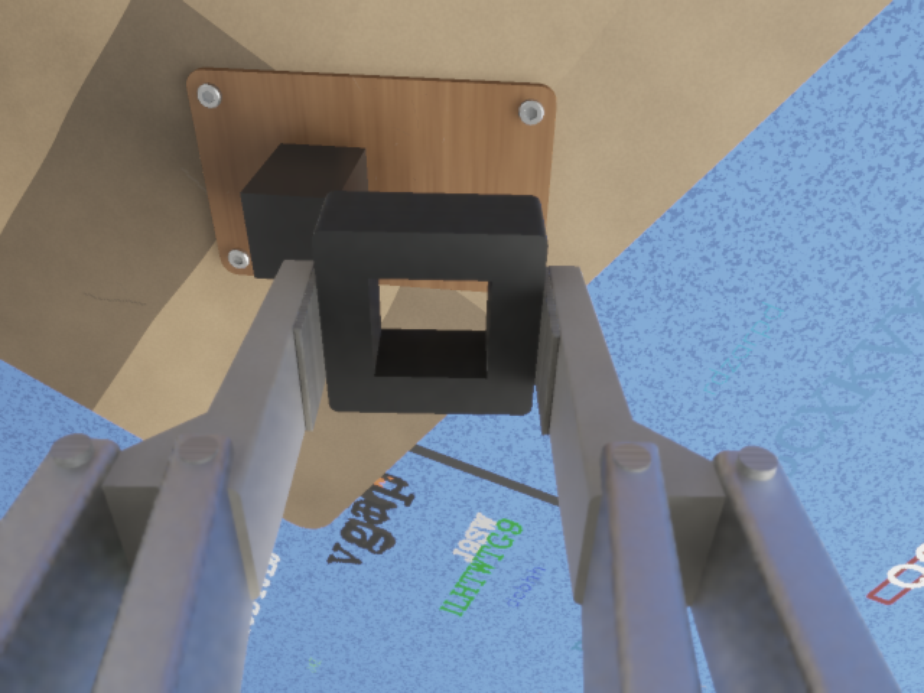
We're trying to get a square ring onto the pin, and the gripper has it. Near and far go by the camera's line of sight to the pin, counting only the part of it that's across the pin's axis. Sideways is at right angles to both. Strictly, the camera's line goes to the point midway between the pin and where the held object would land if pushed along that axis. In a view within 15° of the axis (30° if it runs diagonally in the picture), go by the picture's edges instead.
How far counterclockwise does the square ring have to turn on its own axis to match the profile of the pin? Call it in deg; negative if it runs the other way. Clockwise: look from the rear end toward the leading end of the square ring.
0

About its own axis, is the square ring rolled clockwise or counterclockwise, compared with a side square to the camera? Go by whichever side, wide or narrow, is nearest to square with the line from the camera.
Counterclockwise

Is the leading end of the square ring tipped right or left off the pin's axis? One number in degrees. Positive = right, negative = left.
-6

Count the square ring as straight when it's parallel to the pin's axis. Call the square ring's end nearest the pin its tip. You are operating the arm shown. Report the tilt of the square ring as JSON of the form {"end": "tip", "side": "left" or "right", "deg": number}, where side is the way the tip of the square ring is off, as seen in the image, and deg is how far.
{"end": "tip", "side": "left", "deg": 6}
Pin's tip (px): [293, 240]
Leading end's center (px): [433, 284]
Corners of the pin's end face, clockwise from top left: [239, 192], [336, 198], [344, 284], [254, 278]
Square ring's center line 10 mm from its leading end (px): [431, 313]
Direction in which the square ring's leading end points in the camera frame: [0.00, -0.59, 0.81]
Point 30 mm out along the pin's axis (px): [246, 318]
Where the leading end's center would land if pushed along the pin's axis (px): [443, 249]
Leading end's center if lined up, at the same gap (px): [272, 274]
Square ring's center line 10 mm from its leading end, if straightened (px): [425, 313]
